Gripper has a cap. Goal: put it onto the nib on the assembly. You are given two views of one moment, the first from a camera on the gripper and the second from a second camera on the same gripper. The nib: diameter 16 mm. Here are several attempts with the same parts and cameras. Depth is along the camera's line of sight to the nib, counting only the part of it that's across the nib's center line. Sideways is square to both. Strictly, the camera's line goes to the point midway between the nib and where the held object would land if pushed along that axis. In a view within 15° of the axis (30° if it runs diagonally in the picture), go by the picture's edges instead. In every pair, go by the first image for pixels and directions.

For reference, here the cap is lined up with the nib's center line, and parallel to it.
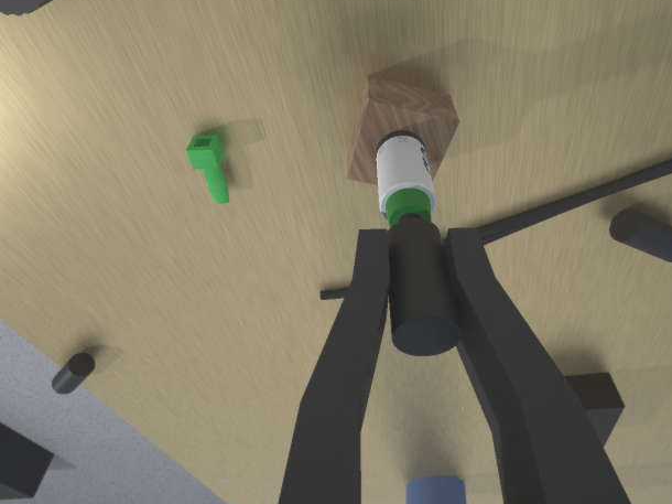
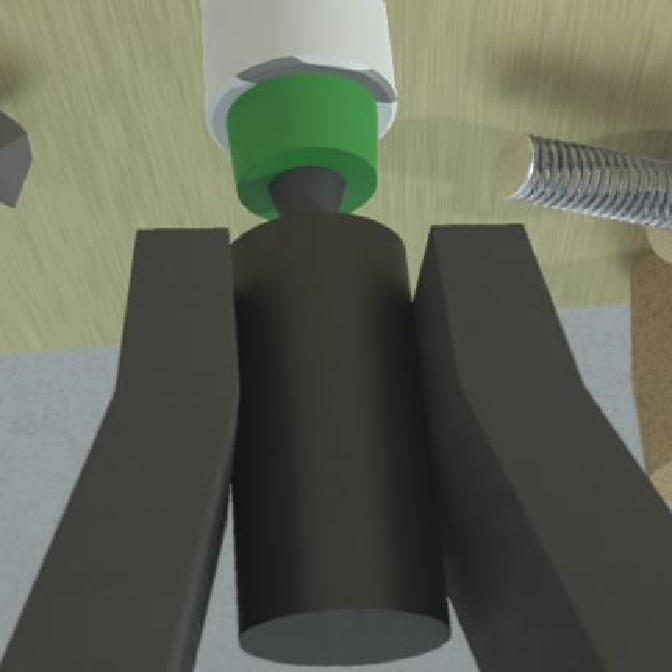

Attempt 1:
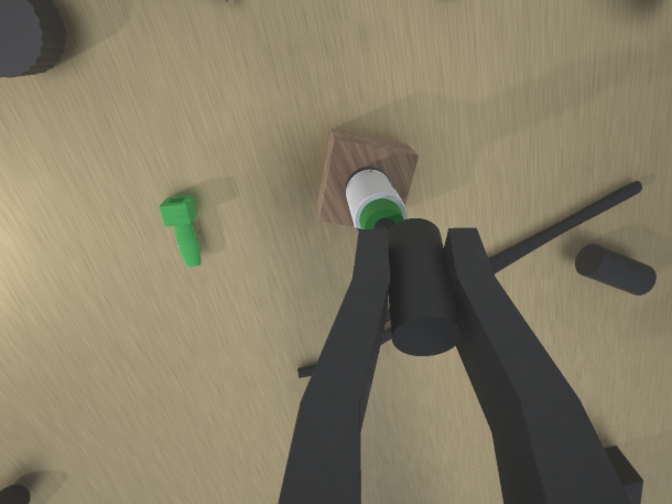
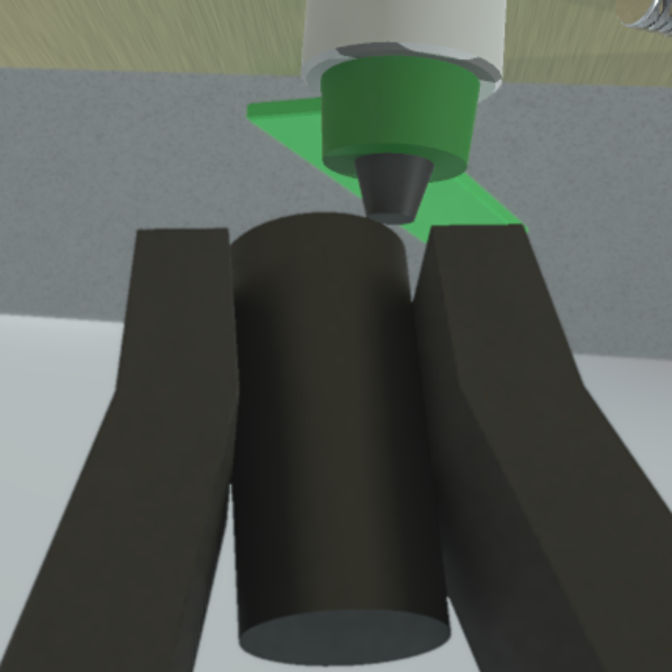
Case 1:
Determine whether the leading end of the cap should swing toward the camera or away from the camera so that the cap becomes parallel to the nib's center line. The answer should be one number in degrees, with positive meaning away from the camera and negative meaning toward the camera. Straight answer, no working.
+14
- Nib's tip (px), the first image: (387, 234)

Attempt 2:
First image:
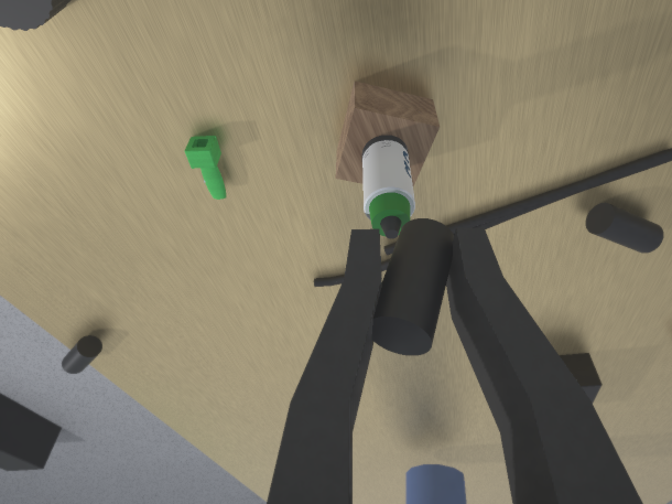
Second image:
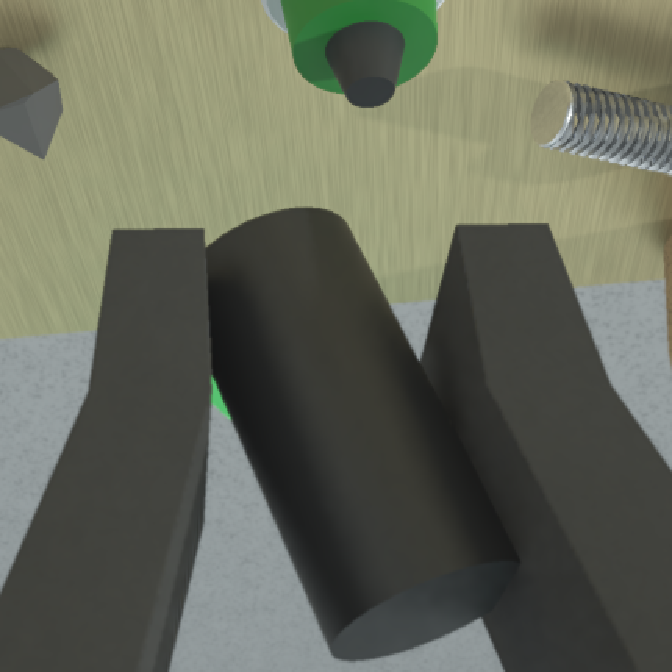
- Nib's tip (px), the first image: (391, 234)

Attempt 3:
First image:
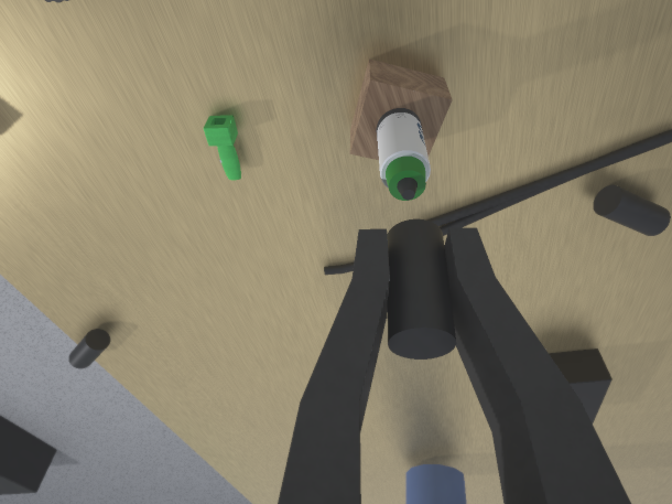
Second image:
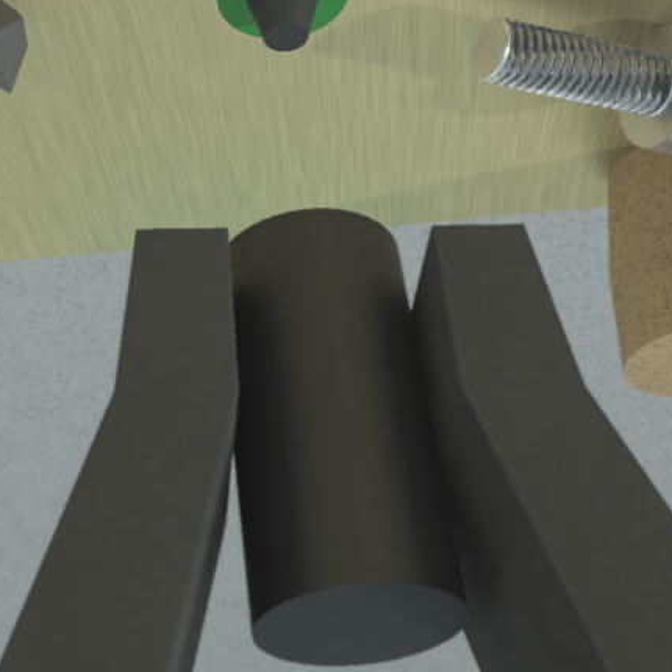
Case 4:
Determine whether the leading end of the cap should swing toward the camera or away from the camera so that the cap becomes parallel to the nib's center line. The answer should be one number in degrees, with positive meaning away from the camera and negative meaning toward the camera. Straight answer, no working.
+6
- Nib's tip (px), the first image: (408, 194)
